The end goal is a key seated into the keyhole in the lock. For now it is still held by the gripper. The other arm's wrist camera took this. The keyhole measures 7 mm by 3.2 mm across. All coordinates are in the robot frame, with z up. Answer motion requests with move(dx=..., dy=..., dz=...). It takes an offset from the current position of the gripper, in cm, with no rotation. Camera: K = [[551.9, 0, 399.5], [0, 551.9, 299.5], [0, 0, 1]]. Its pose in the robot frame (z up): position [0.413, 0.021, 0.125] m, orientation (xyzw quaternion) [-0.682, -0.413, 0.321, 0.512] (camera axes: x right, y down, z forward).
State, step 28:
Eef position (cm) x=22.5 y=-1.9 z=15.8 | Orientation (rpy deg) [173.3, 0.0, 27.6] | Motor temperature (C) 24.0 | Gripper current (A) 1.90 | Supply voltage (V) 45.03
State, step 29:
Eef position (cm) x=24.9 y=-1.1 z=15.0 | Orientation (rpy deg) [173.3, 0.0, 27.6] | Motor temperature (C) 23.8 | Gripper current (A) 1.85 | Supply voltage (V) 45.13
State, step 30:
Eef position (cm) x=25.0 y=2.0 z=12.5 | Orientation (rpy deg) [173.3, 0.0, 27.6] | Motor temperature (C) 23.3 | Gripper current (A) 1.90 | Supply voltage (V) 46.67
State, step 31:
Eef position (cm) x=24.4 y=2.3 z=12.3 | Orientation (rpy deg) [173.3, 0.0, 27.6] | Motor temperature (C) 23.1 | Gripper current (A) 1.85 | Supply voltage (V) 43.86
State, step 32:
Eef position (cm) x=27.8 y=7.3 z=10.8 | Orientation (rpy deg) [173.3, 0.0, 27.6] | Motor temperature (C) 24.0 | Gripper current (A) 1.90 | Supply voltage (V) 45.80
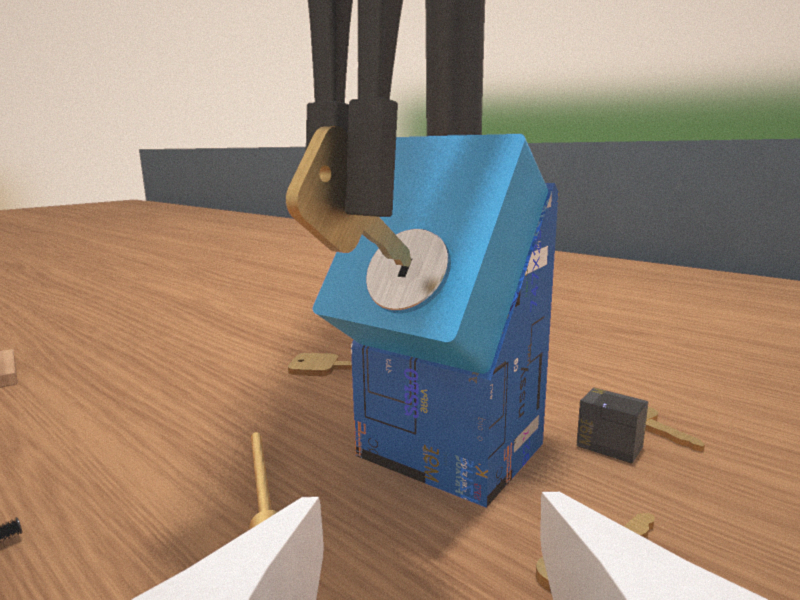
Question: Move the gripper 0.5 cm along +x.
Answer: move(dx=0.5, dy=0.0, dz=0.0)

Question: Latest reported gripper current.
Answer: 1.90 A

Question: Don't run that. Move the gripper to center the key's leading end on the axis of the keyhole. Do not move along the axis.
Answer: move(dx=-0.5, dy=-0.2, dz=0.1)
